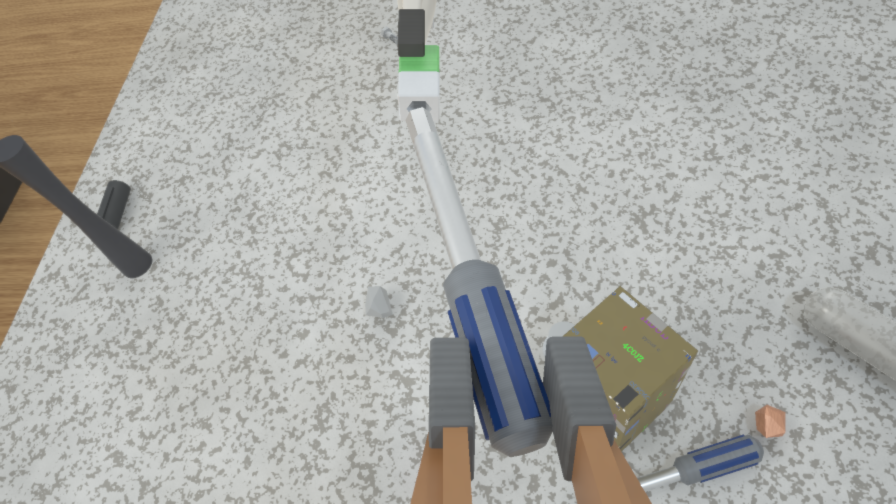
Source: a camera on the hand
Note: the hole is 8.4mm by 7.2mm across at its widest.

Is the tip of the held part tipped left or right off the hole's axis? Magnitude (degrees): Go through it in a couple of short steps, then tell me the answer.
Tip at (417, 115)
50 mm back along its center line: (463, 255)
If it were straight, that would be at (415, 259)
The difference has a component of 48.4 px right
At about 3.81 px/mm, that's 48.4 / 3.81 = 12.7 mm
Its back end leans asin(12.7 / 50) = 15° that way, so its tip points left
=> 15 deg left
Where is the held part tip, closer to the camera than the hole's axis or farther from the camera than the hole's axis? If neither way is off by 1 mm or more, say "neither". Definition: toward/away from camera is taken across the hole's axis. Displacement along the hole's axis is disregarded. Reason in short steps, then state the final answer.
Tip at (417, 115), hole at (419, 109)
Gap along the axis ≈ 11.8 mm
Pushed straight in, it lands at (418, 87)
Its miss has a component of 21.8 px closer to the camera
Scale that way ≈ 2.27 px/mm
Offset = 21.8 / 2.27 = 9.6 mm
=> Closer
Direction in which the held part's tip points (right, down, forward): [-0.27, -0.84, 0.47]
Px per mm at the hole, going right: 3.1
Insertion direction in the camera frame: [-0.01, -0.86, 0.50]
